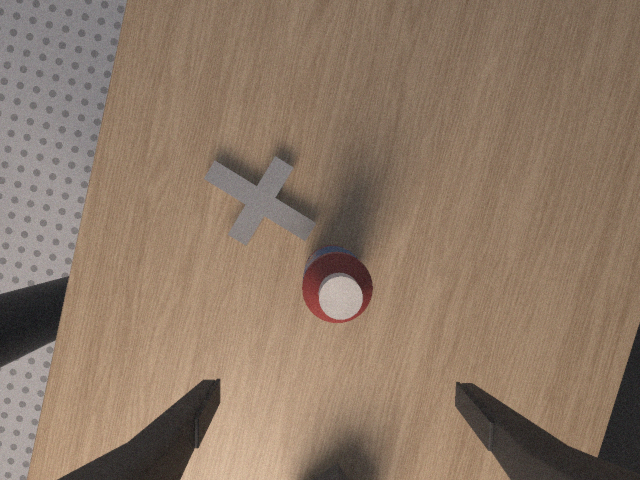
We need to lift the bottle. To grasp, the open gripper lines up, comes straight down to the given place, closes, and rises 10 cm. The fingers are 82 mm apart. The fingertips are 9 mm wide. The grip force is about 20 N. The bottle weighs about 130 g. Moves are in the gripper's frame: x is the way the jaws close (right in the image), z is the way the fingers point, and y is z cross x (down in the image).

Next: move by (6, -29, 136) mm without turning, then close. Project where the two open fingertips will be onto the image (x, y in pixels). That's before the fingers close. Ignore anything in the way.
(275, 258) and (392, 261)

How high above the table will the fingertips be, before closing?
80 mm

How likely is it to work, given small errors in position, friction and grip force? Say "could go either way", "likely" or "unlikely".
unlikely

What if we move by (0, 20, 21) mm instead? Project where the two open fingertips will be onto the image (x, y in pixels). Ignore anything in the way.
(232, 413) and (433, 415)

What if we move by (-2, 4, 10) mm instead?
(221, 387) and (440, 390)

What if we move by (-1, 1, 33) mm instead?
(236, 357) and (423, 360)

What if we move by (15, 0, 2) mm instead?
(264, 388) and (495, 392)
